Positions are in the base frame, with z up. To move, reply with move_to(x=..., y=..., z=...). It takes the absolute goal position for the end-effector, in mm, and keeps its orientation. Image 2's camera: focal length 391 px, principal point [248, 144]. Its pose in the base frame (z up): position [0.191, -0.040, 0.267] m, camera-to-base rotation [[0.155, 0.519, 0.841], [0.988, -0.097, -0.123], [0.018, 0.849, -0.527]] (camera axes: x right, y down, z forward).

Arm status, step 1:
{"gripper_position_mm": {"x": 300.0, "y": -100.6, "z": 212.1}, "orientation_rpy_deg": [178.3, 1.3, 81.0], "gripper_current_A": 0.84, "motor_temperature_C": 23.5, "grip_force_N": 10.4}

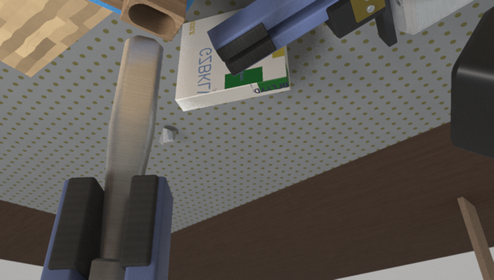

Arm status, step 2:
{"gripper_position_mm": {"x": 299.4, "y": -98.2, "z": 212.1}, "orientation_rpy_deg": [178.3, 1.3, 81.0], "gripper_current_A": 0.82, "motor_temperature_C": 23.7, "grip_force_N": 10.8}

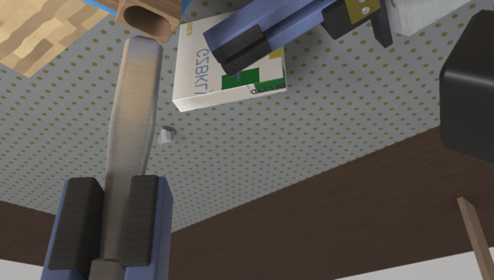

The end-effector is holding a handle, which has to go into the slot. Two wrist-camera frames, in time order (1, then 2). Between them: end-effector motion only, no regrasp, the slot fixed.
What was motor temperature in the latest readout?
23.7 C
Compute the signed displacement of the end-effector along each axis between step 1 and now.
{"x": -0.6, "y": 2.4, "z": 0.0}
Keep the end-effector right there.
move_to(x=299.4, y=-98.2, z=212.1)
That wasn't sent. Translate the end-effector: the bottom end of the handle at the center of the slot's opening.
move_to(x=299.1, y=-98.6, z=200.5)
